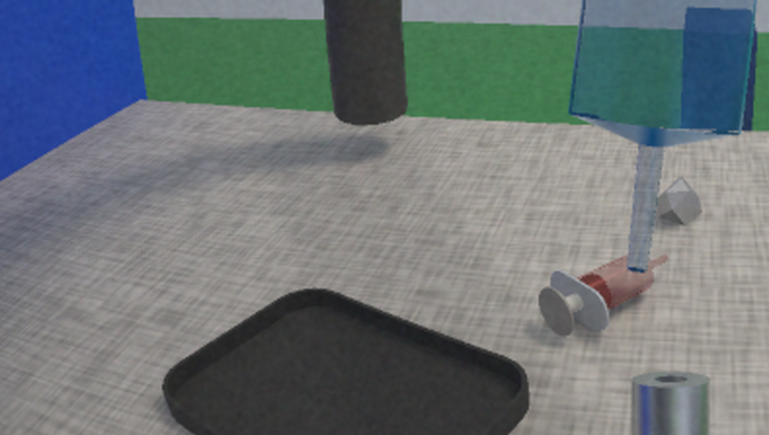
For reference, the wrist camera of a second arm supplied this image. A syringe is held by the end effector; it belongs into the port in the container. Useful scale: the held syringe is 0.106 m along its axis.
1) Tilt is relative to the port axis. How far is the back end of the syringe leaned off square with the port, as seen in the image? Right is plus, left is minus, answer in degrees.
7°
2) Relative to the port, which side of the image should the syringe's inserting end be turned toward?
Right
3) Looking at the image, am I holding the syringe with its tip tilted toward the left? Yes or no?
Yes
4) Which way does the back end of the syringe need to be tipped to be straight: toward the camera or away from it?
The back end needs to be tipped away from the camera.
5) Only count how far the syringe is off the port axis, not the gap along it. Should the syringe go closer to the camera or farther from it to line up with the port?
Farther
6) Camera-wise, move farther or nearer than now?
Farther
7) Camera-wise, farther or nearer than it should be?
Nearer
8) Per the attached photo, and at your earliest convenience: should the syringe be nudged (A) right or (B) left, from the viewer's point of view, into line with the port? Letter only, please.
A
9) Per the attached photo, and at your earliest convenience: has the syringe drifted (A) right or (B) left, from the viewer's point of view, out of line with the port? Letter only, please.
B
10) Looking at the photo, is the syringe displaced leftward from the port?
Yes
